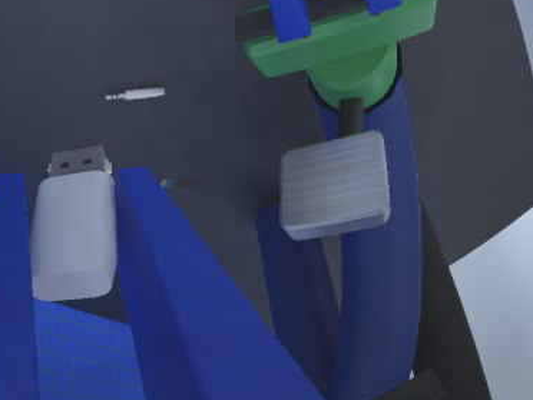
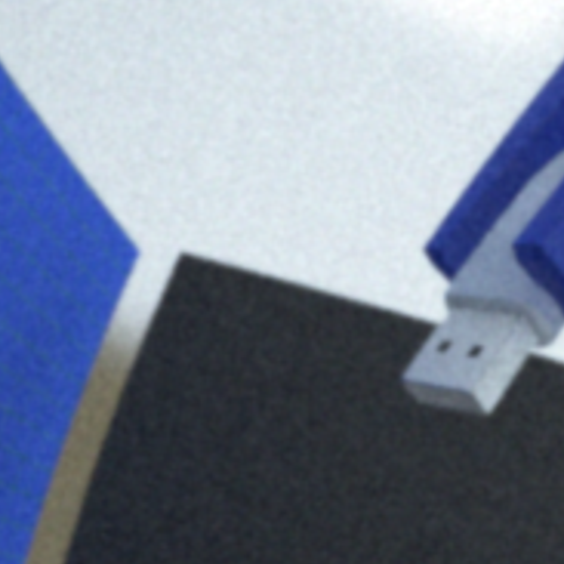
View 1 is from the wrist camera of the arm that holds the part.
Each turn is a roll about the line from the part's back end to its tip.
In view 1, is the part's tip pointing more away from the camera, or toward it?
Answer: Away
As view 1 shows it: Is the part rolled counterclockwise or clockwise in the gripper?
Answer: Counterclockwise
